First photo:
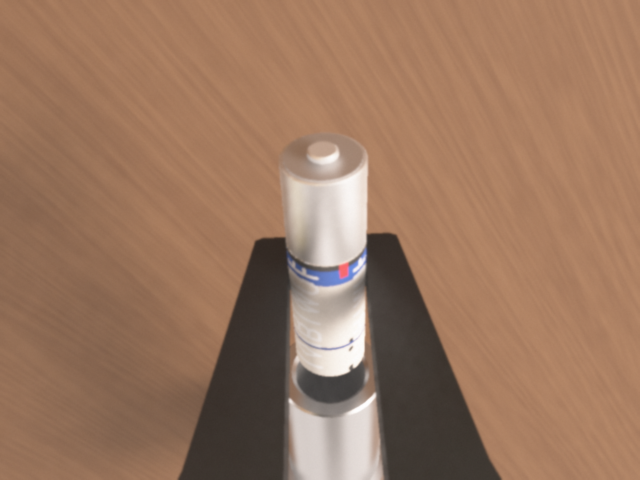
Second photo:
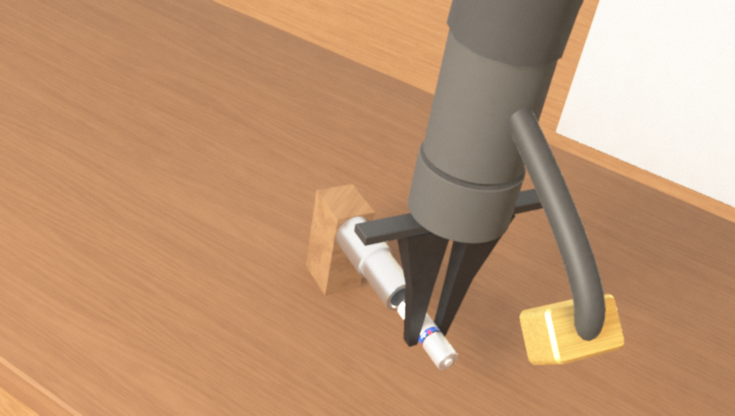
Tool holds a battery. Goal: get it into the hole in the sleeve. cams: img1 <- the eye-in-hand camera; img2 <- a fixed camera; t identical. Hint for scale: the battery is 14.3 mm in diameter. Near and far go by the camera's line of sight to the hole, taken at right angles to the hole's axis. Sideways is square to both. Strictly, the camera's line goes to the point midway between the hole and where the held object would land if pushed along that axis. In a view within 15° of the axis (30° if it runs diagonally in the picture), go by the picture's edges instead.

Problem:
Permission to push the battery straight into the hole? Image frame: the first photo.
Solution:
Yes. It's lined up and straight, so slide it straight in.
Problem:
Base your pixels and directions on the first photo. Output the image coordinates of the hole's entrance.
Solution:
(330, 370)
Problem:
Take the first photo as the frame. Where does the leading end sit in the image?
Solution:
(330, 348)
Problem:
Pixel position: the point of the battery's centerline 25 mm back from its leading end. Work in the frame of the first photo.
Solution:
(327, 265)
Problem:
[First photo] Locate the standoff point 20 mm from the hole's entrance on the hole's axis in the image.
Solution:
(327, 310)
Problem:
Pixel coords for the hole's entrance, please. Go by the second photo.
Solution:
(401, 297)
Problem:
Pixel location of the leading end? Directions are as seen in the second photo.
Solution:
(407, 305)
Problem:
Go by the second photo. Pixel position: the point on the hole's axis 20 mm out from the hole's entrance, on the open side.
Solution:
(417, 318)
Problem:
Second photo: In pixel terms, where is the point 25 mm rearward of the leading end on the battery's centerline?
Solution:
(427, 332)
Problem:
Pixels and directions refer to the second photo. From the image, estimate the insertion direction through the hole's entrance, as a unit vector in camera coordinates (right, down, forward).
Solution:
[-0.45, -0.57, 0.68]
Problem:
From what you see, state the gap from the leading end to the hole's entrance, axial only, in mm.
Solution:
8
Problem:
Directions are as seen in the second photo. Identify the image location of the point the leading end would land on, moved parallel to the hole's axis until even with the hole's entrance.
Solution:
(401, 297)
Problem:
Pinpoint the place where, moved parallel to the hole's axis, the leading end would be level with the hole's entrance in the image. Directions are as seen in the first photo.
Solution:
(331, 370)
